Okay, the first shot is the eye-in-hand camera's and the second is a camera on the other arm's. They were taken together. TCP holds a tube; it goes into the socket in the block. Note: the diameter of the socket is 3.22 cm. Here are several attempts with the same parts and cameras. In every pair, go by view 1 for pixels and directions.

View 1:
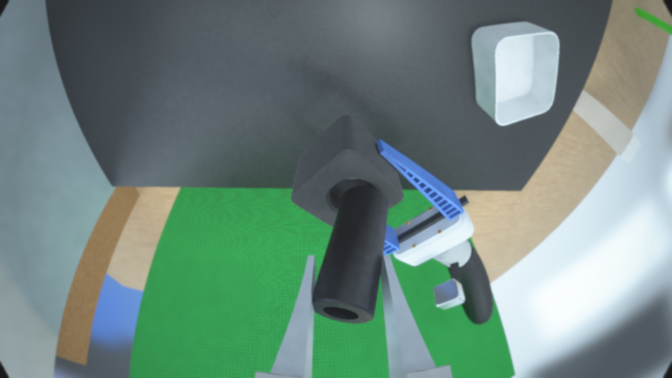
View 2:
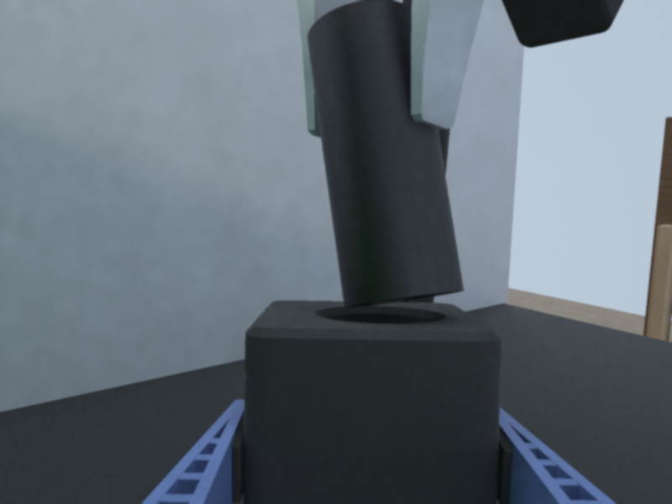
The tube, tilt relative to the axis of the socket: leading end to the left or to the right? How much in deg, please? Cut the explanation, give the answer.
Right, 12.7 deg
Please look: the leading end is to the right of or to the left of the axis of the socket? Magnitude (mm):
Right, 8.3 mm
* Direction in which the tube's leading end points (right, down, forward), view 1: [0.23, -0.65, 0.73]

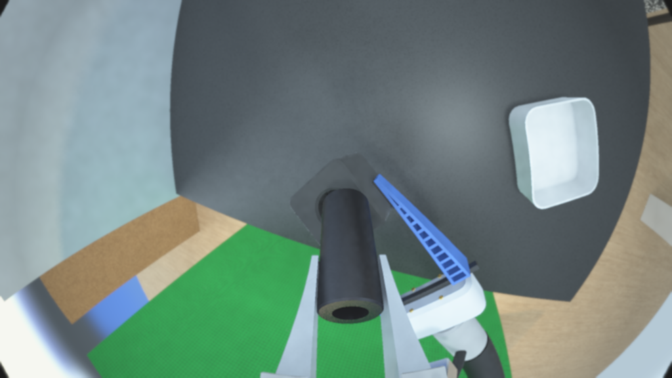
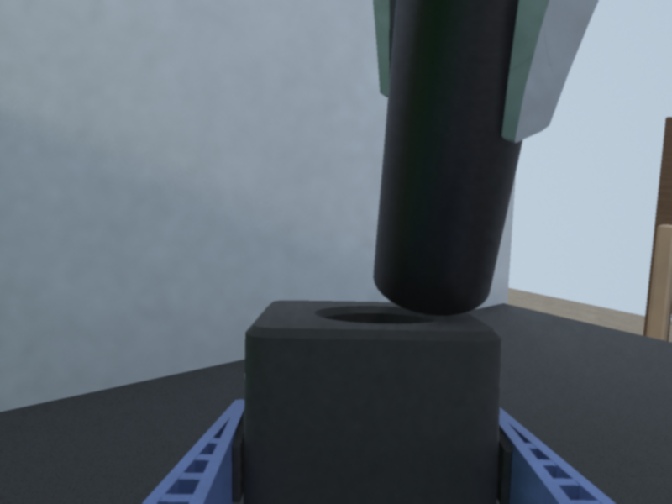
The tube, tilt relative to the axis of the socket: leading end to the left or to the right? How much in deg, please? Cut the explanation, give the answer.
Left, 20.6 deg
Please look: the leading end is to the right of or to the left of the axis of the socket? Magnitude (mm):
Right, 11.2 mm
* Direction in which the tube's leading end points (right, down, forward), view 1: [0.00, -0.60, 0.80]

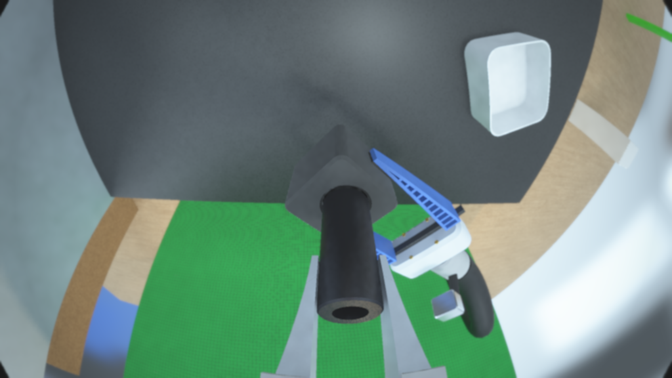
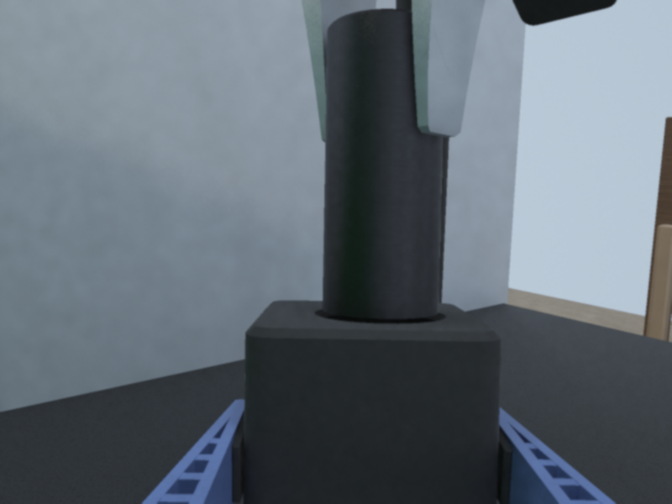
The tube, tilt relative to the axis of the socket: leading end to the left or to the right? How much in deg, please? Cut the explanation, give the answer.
0.0 deg
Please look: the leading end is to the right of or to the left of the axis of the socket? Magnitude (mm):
0.0 mm
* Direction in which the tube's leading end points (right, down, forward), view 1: [0.00, -0.60, 0.80]

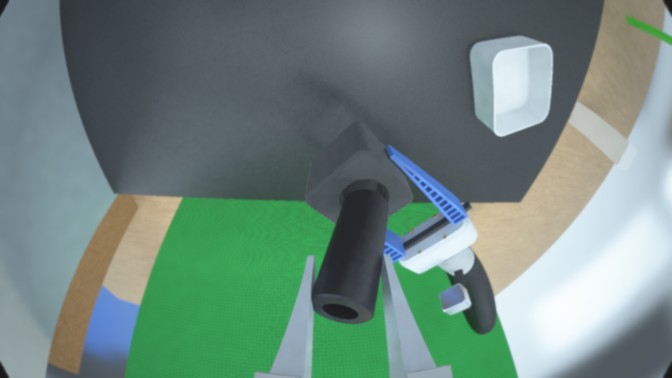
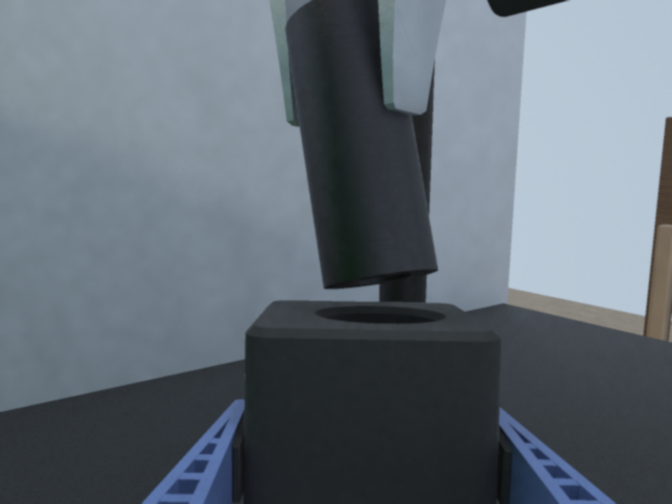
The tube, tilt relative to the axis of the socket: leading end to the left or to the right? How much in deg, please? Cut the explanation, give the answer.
Right, 13.6 deg
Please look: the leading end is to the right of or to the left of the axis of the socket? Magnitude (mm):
0.0 mm
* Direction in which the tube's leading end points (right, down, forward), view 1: [0.24, -0.58, 0.78]
